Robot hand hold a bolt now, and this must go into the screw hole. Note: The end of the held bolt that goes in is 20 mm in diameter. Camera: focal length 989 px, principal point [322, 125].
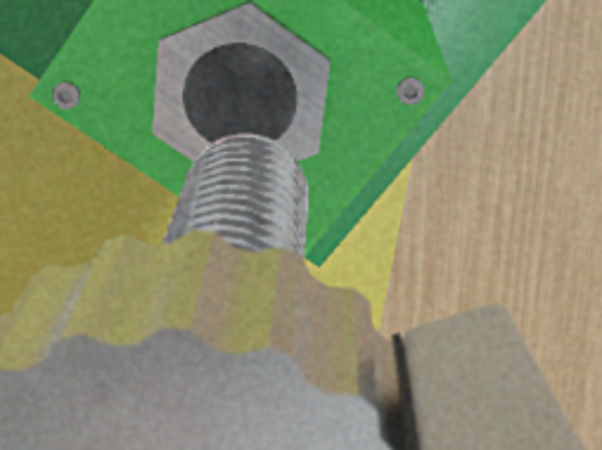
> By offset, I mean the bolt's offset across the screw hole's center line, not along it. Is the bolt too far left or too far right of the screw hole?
right
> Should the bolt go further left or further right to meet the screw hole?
left
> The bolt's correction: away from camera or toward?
Toward the camera.
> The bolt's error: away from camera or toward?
Away from the camera.
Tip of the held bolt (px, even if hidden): [247, 188]
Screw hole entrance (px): [240, 98]
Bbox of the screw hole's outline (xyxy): [182, 42, 297, 151]
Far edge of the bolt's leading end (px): [235, 236]
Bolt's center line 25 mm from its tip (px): [232, 262]
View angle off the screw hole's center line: 19 degrees
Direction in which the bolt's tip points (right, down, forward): [0.01, -0.35, 0.94]
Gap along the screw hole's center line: 21.0 mm
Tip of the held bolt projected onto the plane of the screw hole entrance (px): [257, 141]
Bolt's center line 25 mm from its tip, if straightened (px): [232, 261]
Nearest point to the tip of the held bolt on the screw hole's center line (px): [228, 140]
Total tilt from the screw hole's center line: 0 degrees
